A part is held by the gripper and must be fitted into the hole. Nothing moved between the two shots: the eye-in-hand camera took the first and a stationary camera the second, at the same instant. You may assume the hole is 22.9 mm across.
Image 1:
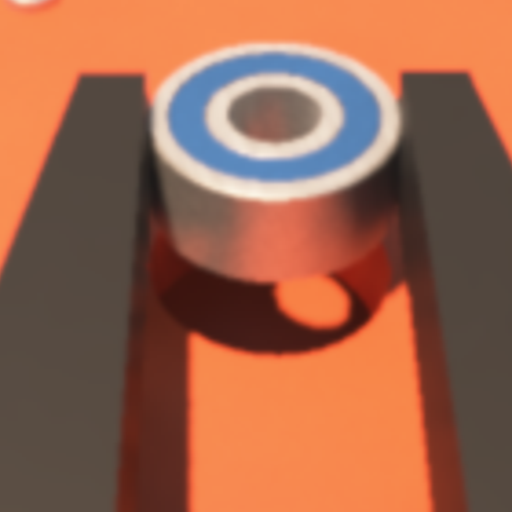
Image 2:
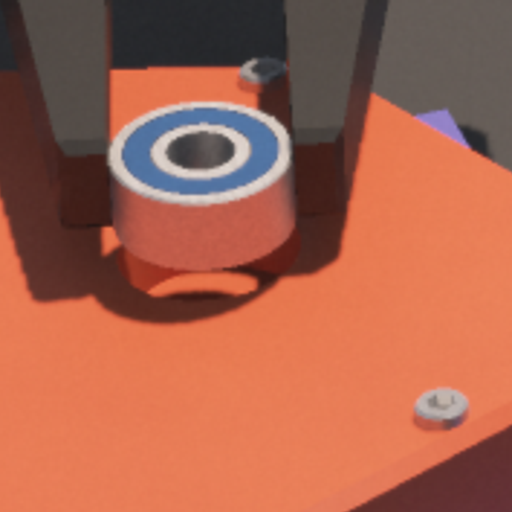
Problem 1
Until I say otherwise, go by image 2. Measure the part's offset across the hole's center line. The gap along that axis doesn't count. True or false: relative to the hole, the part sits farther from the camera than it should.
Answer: False

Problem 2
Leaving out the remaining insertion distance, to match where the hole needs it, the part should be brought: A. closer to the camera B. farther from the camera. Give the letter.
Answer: B

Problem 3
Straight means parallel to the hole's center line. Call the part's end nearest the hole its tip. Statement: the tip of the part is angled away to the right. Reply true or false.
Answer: false

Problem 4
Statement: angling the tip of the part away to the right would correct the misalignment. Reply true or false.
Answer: true

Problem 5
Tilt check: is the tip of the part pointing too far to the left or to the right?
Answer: left

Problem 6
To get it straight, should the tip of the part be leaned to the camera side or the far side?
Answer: Lean it 3° to the camera side.

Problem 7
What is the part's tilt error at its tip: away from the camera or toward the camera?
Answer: The tip is off by 3° away from the camera.
